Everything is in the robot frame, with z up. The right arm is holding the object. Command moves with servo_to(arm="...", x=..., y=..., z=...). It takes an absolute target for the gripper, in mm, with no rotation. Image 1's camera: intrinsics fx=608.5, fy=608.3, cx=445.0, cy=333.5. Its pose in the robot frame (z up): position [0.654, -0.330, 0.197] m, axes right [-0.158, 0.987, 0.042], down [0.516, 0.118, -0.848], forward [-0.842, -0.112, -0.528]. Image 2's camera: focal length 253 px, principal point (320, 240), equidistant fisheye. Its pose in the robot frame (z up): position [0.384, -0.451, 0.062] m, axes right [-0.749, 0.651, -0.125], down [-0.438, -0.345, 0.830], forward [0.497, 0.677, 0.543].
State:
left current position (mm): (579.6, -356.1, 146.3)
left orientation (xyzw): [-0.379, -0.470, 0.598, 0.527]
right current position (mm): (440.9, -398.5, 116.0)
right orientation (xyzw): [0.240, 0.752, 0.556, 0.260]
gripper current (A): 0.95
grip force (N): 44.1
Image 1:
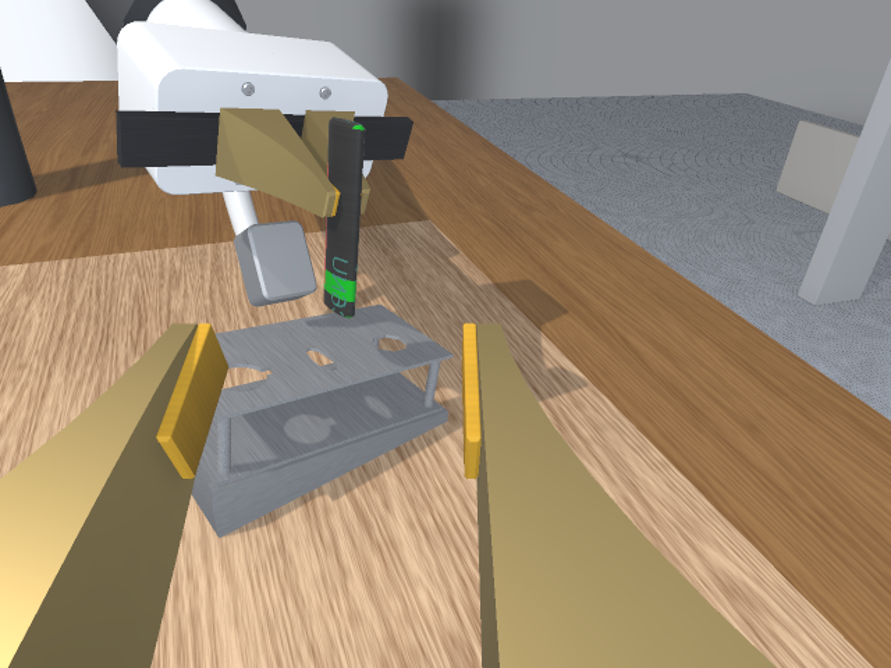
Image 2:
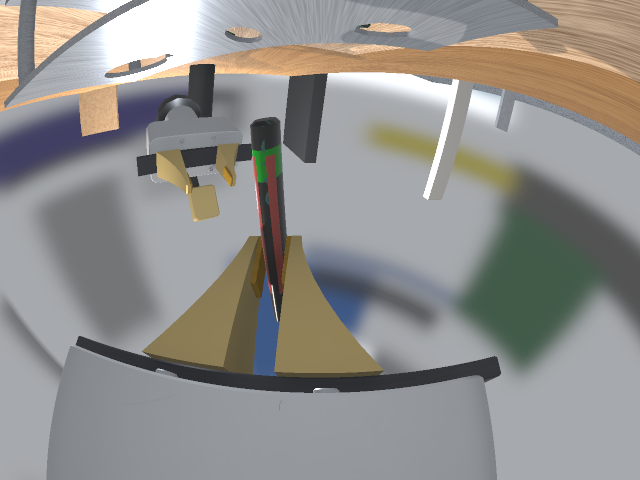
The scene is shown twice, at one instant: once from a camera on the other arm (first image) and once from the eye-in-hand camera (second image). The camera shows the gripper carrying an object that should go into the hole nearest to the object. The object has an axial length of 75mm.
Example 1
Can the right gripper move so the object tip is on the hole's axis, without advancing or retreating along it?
servo_to(arm="right", x=439.8, y=-404.3, z=116.5)

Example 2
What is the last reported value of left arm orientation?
[-0.379, -0.470, 0.598, 0.527]
